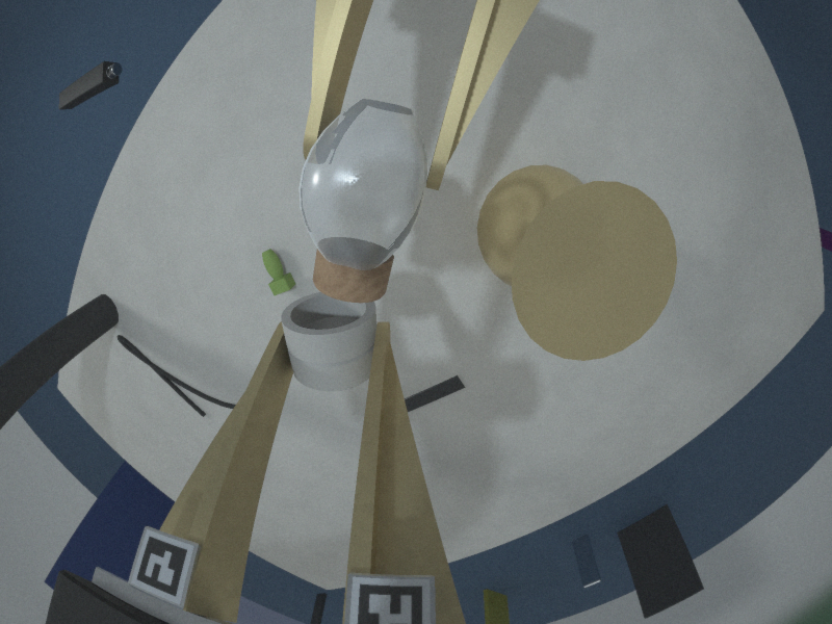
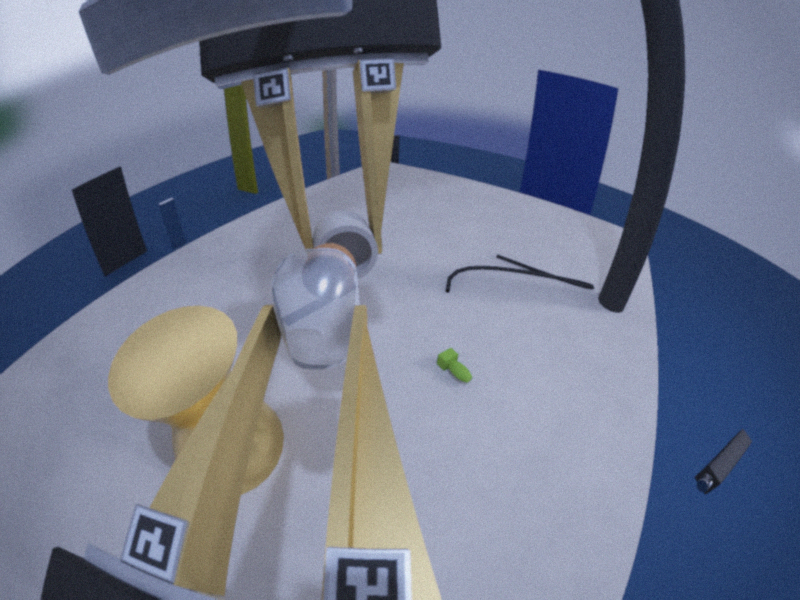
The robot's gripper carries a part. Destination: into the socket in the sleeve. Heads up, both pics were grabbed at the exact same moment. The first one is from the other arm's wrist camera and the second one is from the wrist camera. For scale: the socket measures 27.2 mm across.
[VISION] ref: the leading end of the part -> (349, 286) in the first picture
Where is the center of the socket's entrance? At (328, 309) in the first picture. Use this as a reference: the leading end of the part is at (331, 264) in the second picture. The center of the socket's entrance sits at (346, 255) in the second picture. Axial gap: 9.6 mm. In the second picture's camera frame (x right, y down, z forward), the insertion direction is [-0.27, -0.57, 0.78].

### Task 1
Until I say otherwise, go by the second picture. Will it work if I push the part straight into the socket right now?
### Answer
Not yet. Tilt the part's rear end 14.6° right, pivoting on its tip. Move the part 9 mm right and 2 mm to the far side. Then push it straight in.
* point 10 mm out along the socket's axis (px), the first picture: (324, 283)
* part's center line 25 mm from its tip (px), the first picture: (363, 213)
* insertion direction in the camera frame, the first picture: [0.01, 0.89, 0.46]
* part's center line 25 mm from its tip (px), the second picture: (322, 294)
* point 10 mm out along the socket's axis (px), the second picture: (349, 264)
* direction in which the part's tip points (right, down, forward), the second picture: [-0.02, -0.62, 0.79]
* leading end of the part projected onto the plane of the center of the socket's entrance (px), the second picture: (329, 255)
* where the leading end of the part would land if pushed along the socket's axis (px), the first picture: (351, 312)
